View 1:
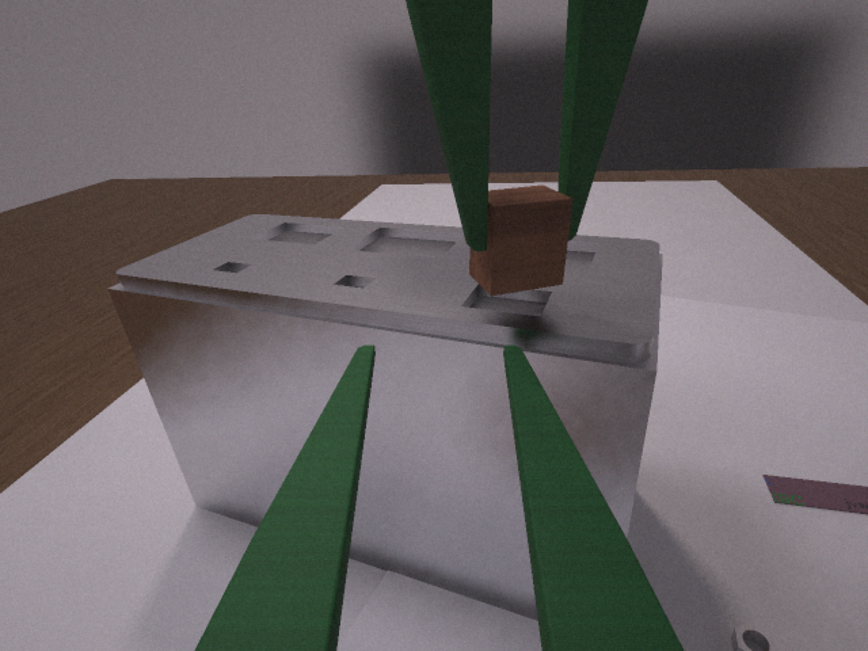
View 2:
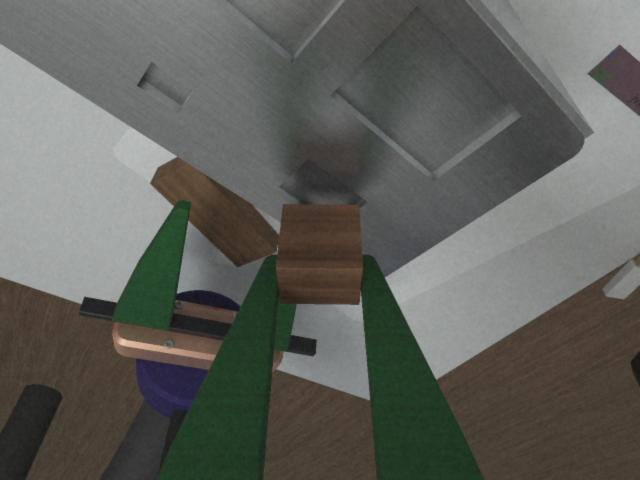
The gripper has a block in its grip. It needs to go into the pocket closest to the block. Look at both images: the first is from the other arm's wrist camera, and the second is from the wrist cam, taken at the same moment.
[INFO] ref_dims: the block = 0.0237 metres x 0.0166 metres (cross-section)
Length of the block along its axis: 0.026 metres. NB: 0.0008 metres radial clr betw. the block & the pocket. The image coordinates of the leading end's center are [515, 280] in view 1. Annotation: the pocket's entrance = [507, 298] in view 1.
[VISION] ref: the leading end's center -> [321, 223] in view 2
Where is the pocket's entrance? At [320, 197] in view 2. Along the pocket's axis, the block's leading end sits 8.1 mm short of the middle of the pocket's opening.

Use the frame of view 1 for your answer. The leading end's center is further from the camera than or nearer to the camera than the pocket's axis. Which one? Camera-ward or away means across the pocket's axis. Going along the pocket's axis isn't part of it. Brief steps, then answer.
View 1: leading end at [515, 280], pocket at [507, 298]
View 2: leading end at [321, 223], pocket at [320, 197]
Let g be the gap along the axis, d the offset away from view 1's camera, and s the offset to the right in view 1
s ≈ 2.3 mm
In view 1 it looks 5.8 mm out along the axis: 0.9 g + 0.43 d = 5.8
In view 2 it looks 8.2 mm out along the axis: 0.64 g - 0.71 d + 0.29 s = 8.2
Solving: g = 8.0 mm, d = -3.4 mm
=> Nearer

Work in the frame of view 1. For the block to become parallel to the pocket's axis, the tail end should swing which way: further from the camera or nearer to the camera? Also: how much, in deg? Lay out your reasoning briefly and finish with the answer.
Leading end at [515, 280]
20 mm back along its center line: [519, 216]
If it were straight, that would be at [516, 216]
The difference has a component of 0.2 px nearer to the camera
At about 1.0 px/mm, that's 0.2 / 1.0 = 0.2 mm
Its tail end leans asin(0.2 / 20) = 1° that way, so its leading end points further from the camera
=> Further, 1°

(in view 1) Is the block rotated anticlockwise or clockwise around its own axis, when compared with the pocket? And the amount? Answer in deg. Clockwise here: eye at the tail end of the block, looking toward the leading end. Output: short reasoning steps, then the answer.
Across its leading end, its midline runs from [479, 285] to [549, 274]
Matched to the pocket, that would run from [478, 274] to [553, 285]
So it's rolled about 41° anticlockwise
=> Anticlockwise, 41°
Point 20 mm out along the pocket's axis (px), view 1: [507, 239]
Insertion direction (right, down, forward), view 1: [0.06, 0.88, 0.48]
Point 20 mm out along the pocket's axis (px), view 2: [316, 240]
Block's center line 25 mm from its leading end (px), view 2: [319, 284]
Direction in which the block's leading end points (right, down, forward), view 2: [0.02, -0.73, 0.69]
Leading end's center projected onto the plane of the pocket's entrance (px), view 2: [322, 206]
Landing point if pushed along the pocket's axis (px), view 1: [514, 303]
